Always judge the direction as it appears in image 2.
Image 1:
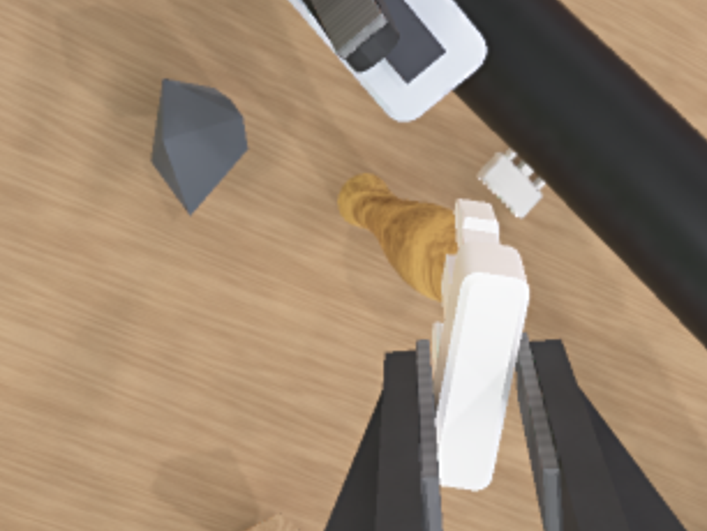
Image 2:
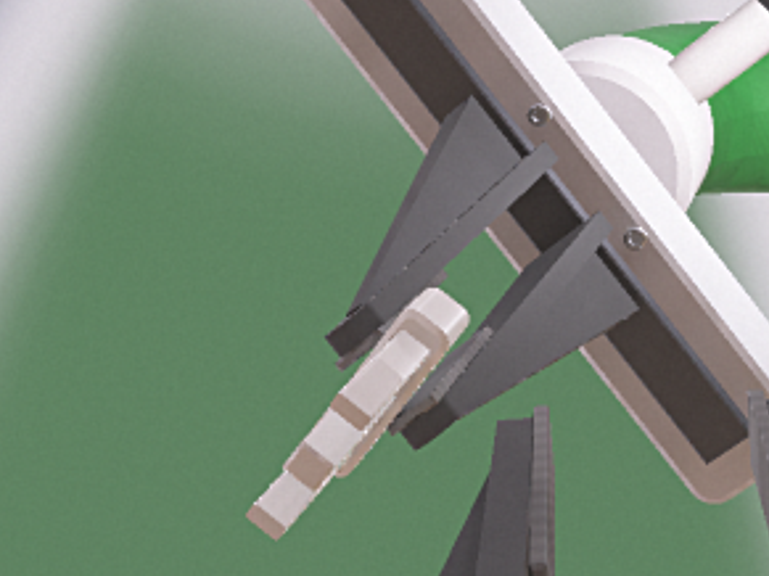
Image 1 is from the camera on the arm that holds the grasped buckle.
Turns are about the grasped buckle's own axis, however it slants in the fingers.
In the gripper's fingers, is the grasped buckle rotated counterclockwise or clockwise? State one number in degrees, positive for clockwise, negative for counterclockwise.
-14

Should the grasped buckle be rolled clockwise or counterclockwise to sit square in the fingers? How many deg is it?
clockwise, 14°
